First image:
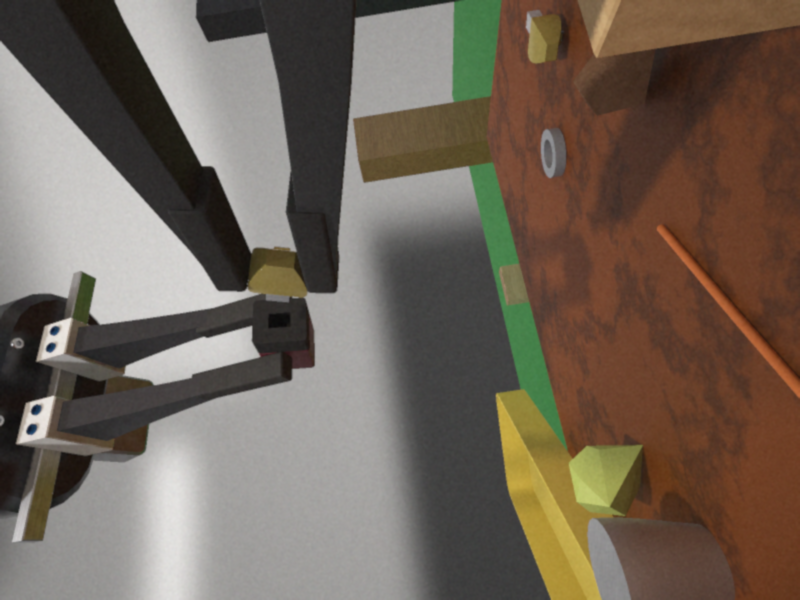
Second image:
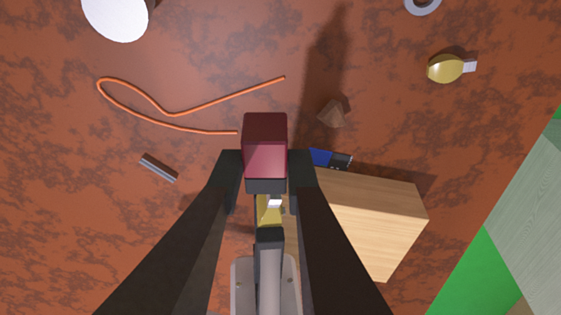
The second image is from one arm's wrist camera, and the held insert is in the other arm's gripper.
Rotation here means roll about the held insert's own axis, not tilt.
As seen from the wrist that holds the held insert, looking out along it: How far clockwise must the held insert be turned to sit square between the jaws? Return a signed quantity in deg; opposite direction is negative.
-1
